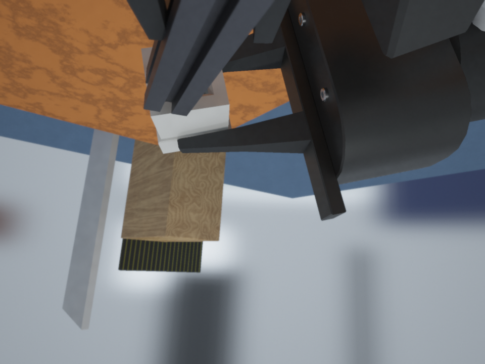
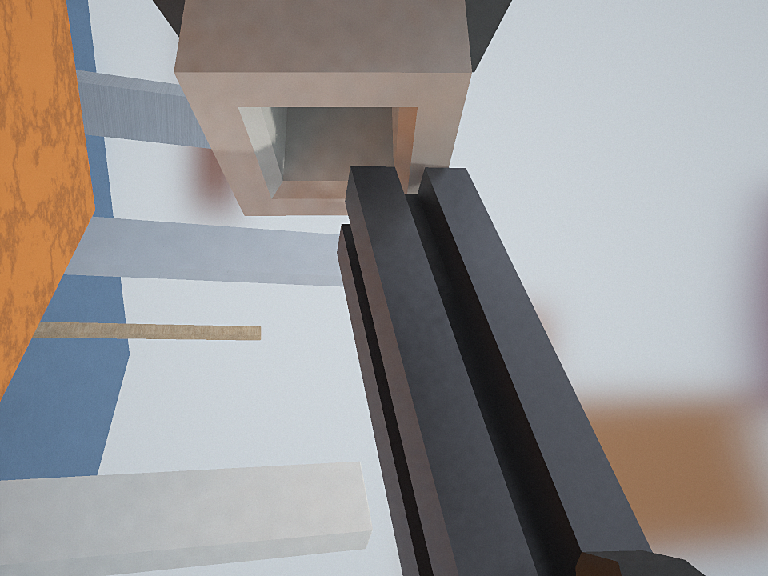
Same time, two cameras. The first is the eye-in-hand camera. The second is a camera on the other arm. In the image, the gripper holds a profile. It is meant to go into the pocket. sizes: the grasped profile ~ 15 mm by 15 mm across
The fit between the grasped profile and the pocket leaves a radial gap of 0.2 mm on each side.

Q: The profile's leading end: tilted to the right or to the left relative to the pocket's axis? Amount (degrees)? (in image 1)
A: 17° left
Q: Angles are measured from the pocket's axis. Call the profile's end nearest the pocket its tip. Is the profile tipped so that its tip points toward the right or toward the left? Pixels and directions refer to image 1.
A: Its tip points toward the left.
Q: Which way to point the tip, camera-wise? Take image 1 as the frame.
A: Toward the camera.
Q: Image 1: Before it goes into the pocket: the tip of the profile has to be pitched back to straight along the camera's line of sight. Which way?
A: Toward the lens
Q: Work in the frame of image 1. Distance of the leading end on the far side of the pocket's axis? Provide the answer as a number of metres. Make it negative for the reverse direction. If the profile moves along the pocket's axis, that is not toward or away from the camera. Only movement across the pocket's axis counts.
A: -0.0076
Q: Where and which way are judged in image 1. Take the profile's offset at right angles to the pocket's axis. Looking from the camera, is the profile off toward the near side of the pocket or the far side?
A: Near side
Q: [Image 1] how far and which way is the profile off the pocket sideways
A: 7.6 mm left
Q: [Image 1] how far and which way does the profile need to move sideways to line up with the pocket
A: 7.6 mm right
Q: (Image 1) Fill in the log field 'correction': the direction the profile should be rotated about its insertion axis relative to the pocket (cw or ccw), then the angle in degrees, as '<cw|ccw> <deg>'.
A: ccw 11
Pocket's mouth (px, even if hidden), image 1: [184, 76]
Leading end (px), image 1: [166, 92]
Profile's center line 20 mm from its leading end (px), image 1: [179, 67]
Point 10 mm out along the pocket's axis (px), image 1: [181, 59]
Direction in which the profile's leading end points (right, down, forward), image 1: [-0.40, 0.13, 0.91]
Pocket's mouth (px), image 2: [334, 159]
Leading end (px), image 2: [398, 212]
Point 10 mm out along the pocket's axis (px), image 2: [333, 232]
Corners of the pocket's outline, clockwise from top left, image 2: [258, 118], [399, 118], [394, 191], [282, 192]
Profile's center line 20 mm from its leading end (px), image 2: [438, 335]
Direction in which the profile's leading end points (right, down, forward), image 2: [-0.21, -0.77, 0.61]
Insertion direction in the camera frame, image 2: [-0.02, -0.94, 0.35]
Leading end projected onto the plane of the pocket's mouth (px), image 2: [397, 189]
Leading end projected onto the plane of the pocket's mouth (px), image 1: [168, 97]
